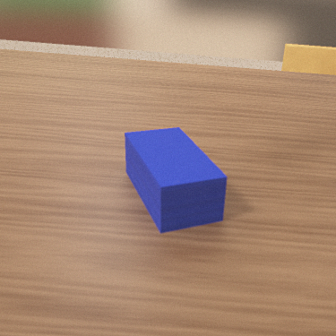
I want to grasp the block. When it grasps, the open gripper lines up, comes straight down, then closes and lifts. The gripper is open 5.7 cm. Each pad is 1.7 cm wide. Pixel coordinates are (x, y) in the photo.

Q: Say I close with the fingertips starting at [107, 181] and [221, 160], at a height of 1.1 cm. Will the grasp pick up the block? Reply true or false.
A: true
